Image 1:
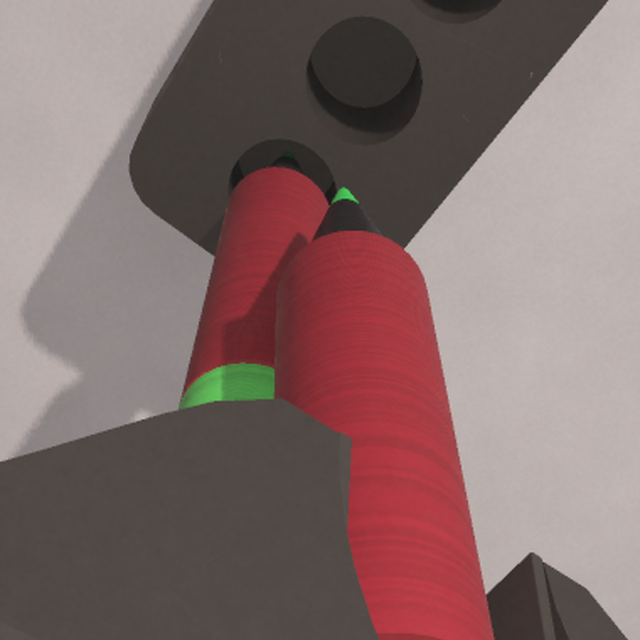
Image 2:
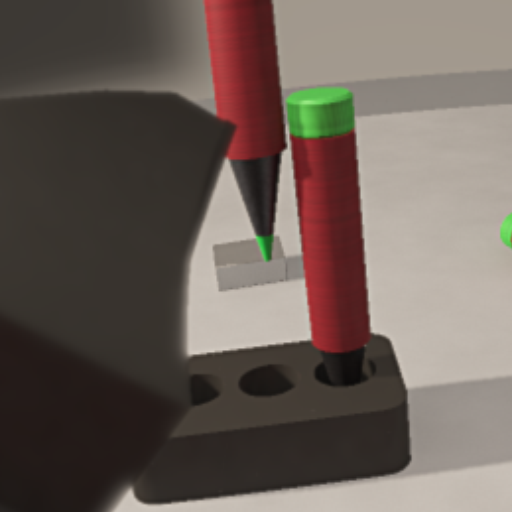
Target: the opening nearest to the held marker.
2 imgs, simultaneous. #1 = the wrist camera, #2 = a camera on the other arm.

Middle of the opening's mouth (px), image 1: (364, 83)
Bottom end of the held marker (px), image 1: (343, 194)
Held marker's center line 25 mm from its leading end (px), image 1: (350, 277)
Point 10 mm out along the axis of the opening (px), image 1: (364, 102)
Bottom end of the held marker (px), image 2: (268, 260)
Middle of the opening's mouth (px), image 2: (269, 380)
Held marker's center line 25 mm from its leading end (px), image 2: (257, 176)
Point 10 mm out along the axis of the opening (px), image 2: (264, 351)
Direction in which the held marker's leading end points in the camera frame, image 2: [0.06, 0.88, 0.47]
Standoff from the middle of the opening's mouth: 40 mm
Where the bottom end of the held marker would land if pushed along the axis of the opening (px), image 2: (284, 378)
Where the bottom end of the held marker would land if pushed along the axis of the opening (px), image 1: (345, 106)
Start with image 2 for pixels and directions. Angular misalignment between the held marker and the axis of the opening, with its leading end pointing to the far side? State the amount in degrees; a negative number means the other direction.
-3
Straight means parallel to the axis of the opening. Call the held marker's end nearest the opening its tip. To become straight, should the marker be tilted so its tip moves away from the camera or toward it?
It should be tilted so its tip moves away from the camera.
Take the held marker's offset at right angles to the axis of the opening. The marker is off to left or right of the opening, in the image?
Right
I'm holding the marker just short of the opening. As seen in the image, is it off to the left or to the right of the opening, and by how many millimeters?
To the right, 5 mm
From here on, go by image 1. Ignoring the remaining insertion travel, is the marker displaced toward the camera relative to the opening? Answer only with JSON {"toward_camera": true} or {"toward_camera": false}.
{"toward_camera": false}
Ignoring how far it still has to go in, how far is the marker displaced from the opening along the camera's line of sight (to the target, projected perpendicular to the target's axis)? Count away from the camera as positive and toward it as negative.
+4 mm
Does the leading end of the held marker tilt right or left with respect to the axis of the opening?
Left
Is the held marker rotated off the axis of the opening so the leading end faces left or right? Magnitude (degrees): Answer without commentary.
3° left
